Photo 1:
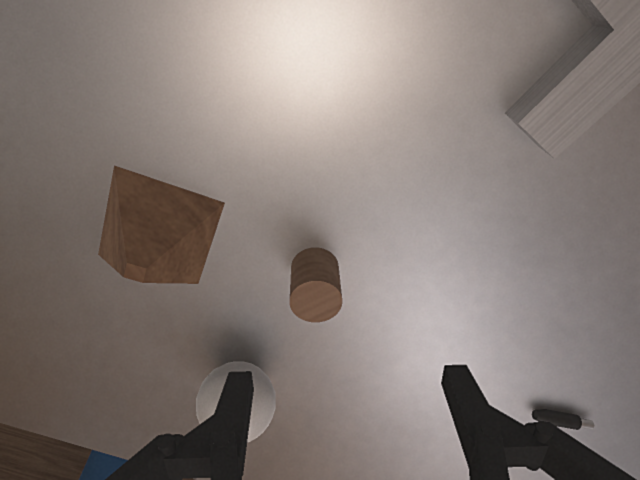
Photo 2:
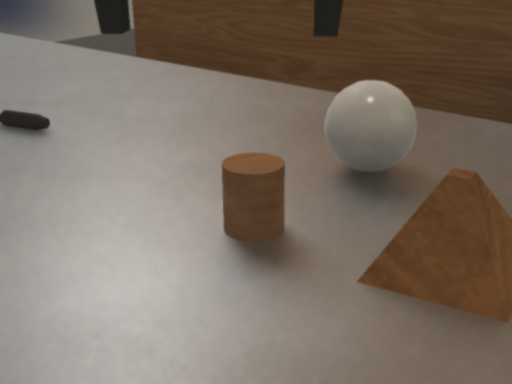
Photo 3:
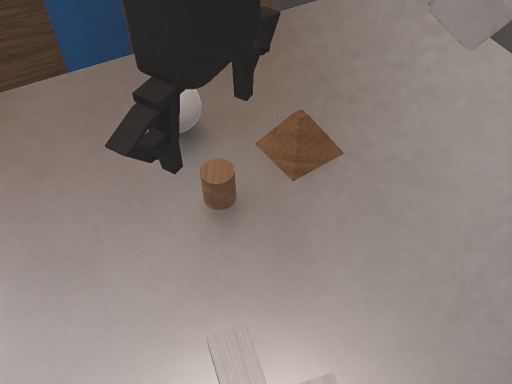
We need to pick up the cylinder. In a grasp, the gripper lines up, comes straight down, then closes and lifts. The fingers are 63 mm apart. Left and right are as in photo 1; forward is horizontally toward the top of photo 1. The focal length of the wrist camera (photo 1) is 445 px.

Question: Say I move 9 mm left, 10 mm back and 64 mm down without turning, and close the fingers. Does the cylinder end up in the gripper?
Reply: Yes.
